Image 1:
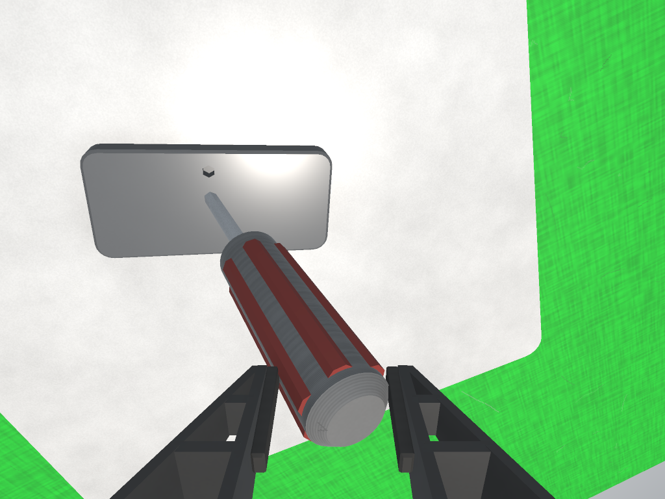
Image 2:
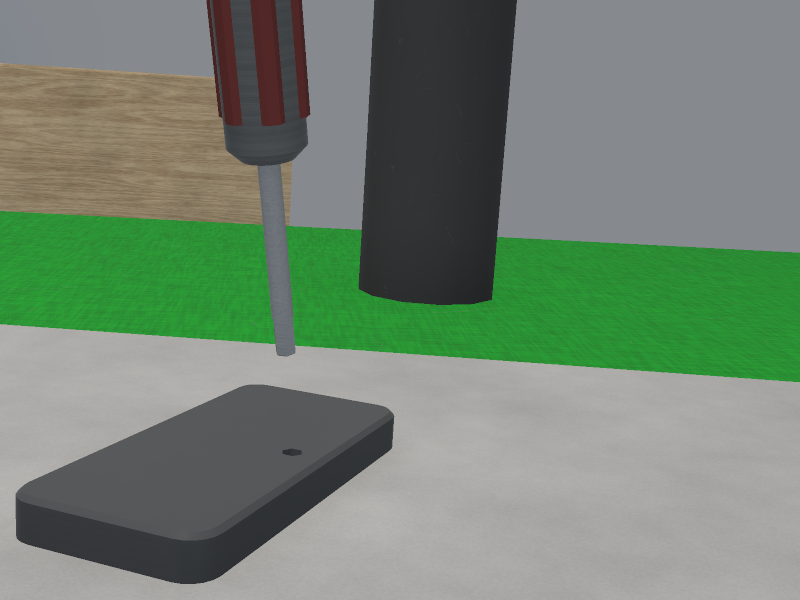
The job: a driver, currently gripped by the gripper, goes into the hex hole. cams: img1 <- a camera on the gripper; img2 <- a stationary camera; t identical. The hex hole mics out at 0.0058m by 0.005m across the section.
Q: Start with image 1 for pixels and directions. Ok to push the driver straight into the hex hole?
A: No. Tilt the driver's tail end 14° left, pivoting on its leading end. Twist it 4° clockwise, as seen from its tail end. Move the driver 1.1 mm left and 2.6 mm toward the camera. Then guide it straight in.

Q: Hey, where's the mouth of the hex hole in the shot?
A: x=208, y=171

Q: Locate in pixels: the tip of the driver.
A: x=210, y=197

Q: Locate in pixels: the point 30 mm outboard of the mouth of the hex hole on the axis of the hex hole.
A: x=207, y=194

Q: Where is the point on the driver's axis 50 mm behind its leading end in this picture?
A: x=247, y=254

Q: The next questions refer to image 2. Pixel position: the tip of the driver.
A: x=285, y=352

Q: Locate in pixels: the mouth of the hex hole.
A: x=292, y=452

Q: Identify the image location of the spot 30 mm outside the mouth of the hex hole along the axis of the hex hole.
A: x=297, y=337

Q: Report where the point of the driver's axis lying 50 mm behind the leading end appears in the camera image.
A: x=268, y=159

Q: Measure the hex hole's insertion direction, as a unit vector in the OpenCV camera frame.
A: [-0.06, 0.98, 0.19]

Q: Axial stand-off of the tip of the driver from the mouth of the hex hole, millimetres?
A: 26.0 mm

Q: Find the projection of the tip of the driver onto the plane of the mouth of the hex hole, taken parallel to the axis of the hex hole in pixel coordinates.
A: x=281, y=451

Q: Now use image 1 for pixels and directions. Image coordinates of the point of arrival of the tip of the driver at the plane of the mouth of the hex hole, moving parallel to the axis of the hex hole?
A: x=210, y=177
